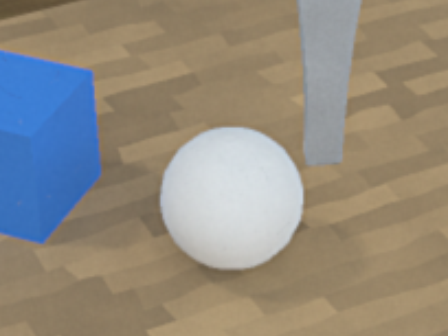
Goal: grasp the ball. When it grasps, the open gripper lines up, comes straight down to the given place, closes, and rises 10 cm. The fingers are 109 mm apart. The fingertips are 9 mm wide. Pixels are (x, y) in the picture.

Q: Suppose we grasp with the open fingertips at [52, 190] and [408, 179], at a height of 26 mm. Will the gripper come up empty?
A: No.
